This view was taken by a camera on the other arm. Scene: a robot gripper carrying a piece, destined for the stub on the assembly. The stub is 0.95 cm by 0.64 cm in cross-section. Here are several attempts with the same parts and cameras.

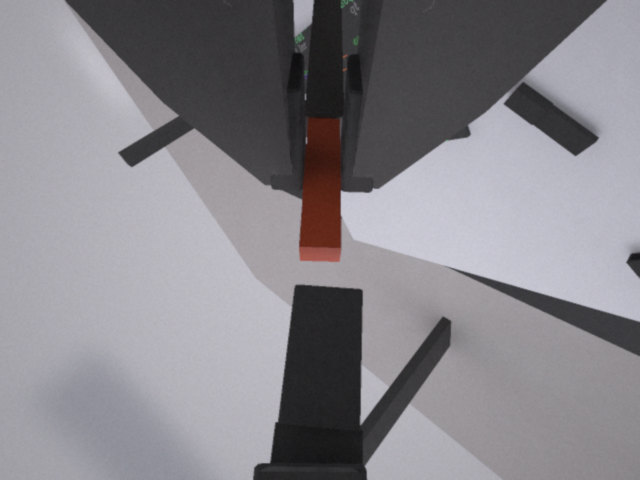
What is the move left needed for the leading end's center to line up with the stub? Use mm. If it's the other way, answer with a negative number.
2.1

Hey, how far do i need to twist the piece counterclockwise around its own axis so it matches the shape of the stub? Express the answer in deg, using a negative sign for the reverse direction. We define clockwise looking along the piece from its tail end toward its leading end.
-1

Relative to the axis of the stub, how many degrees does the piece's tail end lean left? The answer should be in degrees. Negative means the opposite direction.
3

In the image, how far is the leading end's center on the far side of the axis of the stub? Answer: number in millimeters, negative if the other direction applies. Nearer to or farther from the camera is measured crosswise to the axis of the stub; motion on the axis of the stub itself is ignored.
0.3

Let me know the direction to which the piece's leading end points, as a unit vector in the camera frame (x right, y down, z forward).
[0.08, -0.88, 0.46]

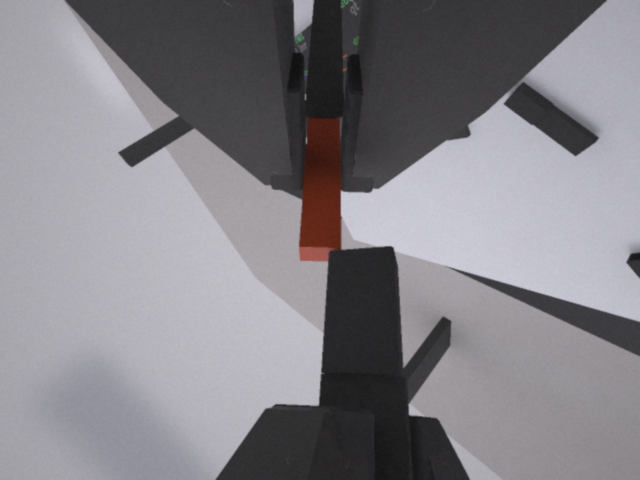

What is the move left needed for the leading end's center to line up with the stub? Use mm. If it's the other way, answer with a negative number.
10.0

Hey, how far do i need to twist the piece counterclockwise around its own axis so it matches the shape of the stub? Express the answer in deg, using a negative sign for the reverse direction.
-18

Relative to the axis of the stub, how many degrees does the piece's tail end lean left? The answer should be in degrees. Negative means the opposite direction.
3

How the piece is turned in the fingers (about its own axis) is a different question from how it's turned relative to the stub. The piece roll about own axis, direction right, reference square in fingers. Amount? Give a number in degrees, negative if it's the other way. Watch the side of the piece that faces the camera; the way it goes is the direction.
29

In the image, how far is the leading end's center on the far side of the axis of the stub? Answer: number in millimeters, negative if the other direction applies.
-0.9

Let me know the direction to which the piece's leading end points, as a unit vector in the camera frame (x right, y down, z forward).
[0.07, -0.87, 0.49]
